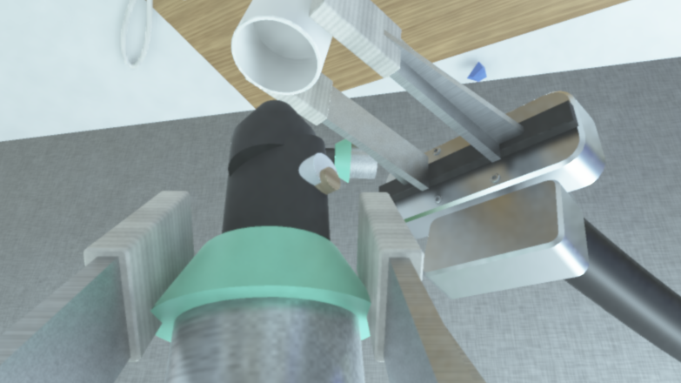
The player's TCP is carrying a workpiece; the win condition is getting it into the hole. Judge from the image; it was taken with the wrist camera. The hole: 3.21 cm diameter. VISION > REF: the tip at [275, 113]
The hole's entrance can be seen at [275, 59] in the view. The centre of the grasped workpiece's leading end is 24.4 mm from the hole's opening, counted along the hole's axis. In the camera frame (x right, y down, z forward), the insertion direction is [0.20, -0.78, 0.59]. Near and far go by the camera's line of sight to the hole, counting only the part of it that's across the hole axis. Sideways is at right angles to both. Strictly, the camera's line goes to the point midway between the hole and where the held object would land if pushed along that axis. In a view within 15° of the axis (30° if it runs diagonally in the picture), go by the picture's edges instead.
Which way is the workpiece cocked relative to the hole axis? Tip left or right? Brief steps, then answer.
Tip at [275, 113]
50 mm back along its center line: [271, 244]
If it were straight, that would be at [227, 236]
The difference has a component of 43.5 px right
At about 3.61 px/mm, that's 43.5 / 3.61 = 12.0 mm
Its tail end leans asin(12.0 / 50) = 14° that way, so its tip points left
Final answer: Left
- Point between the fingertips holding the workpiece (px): [275, 232]
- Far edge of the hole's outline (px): [264, 87]
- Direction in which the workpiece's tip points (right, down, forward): [-0.04, -0.83, 0.56]
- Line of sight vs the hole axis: 40°
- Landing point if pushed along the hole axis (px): [292, 69]
